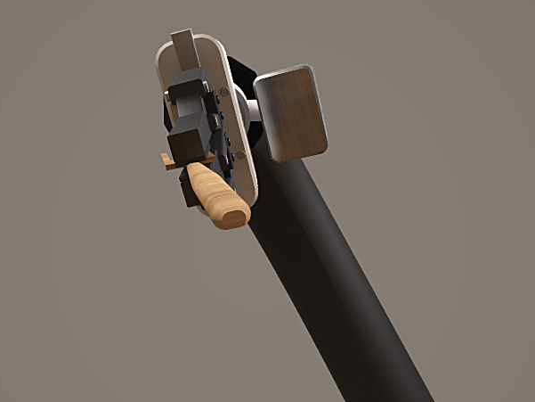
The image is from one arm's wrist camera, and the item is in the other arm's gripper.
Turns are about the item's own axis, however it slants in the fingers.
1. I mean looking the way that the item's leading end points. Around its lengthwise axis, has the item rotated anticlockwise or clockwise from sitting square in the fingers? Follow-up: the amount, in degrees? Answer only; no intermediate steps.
anticlockwise, 5.2°

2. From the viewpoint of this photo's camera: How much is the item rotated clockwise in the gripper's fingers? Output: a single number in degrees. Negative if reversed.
5.2

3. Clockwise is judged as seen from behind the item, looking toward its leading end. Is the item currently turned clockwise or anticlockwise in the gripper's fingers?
anticlockwise
